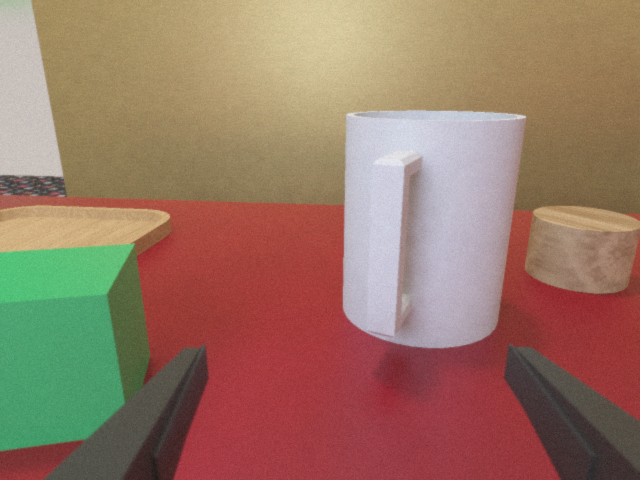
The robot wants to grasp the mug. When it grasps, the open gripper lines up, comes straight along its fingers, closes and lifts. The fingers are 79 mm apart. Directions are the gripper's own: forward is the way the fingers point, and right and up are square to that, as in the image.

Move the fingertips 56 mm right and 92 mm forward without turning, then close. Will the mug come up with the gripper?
No

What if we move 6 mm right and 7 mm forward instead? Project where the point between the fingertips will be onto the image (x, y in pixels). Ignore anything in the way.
[375, 345]

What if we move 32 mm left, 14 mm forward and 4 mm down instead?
[244, 345]

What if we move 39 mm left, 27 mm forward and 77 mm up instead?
[209, 53]

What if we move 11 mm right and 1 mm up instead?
[399, 358]

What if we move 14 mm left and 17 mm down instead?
[303, 415]

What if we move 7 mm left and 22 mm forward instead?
[328, 320]
